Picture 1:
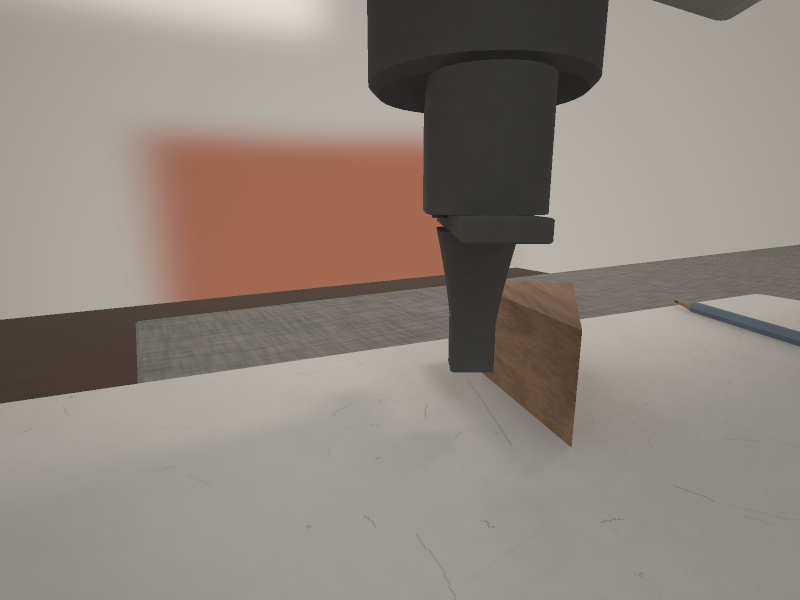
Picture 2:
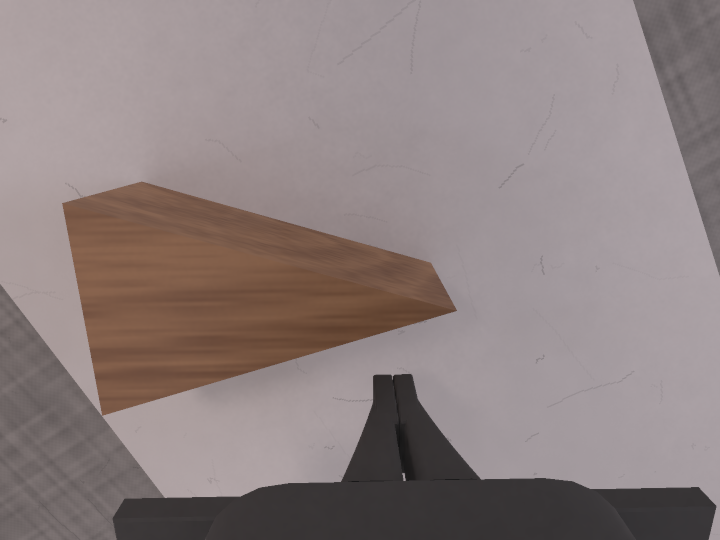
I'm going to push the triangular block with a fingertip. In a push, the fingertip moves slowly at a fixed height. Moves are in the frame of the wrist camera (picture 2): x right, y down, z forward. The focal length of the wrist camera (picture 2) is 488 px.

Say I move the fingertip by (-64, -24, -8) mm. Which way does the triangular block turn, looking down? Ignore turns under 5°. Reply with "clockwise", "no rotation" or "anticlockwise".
clockwise
